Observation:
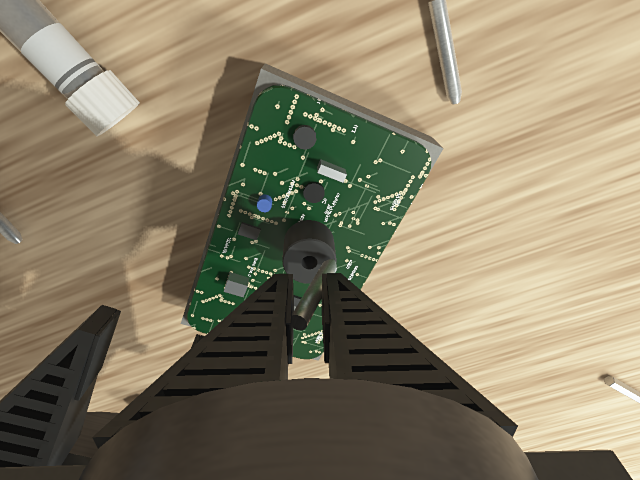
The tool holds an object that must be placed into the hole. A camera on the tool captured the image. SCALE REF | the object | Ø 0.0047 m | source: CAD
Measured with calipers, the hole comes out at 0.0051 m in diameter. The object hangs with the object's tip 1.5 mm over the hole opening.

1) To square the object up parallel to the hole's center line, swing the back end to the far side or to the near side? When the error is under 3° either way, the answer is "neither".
Far side

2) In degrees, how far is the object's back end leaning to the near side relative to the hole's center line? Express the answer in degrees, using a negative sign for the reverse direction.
4

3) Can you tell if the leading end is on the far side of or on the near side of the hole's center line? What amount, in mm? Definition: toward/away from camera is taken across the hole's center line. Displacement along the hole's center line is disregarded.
0.5 mm to the near side

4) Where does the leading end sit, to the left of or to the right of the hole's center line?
Right

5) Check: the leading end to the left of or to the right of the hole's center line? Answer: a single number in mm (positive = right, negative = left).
6.9

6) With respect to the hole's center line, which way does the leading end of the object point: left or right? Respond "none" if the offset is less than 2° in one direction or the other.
Right
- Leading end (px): (331, 262)
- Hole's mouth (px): (309, 262)
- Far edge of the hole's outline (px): (309, 269)
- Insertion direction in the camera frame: [-0.04, -0.51, 0.86]
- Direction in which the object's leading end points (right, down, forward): [0.30, -0.44, 0.85]
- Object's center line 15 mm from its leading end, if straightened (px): (335, 293)
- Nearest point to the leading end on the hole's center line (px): (309, 265)
